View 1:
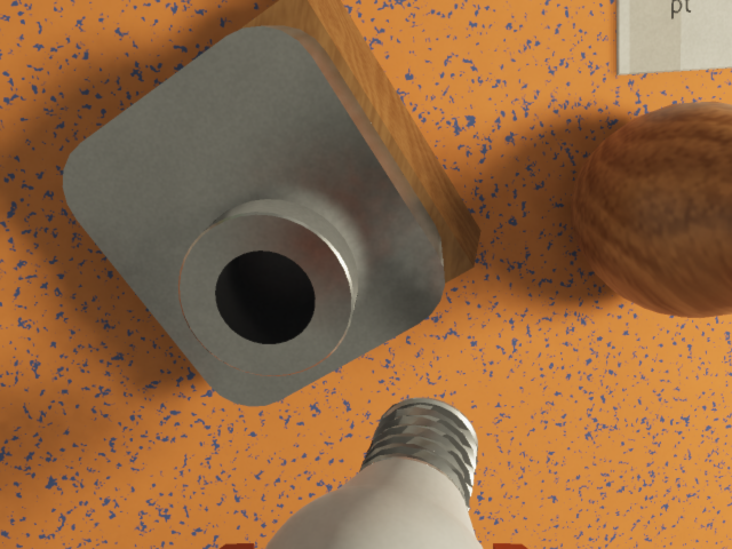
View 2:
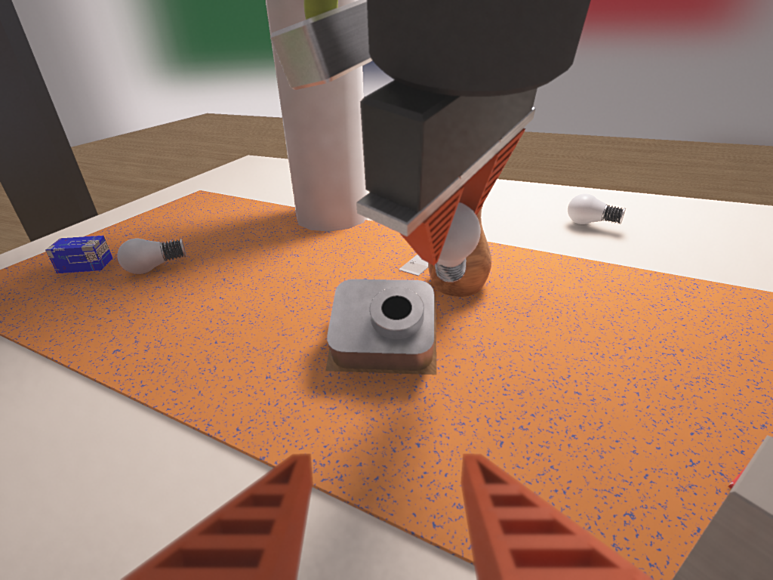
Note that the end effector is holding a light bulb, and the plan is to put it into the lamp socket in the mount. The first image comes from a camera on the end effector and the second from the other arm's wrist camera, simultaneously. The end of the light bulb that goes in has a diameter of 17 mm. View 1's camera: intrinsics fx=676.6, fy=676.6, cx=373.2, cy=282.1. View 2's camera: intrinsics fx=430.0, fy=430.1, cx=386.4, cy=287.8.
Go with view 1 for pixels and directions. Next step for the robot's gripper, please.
Tilt the light bulb's tail end 10° right and 4° to the near side, pivoting on its leading end. Shift the light bulb 32 mm left and 11 mm to the near side. Then guide it straight in.
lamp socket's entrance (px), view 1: x=265, y=298
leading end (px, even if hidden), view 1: x=428, y=439
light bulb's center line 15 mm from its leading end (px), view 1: x=409, y=500
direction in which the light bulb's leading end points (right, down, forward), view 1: [0.25, -0.37, 0.90]
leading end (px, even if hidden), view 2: x=450, y=270
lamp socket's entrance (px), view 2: x=396, y=307
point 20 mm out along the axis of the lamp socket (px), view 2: x=395, y=285
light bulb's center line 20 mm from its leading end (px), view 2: x=450, y=250
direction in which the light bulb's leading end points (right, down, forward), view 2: [0.14, 0.50, 0.86]
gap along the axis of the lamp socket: 16 mm
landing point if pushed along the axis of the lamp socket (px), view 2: x=448, y=288
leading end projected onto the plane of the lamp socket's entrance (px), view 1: x=427, y=389
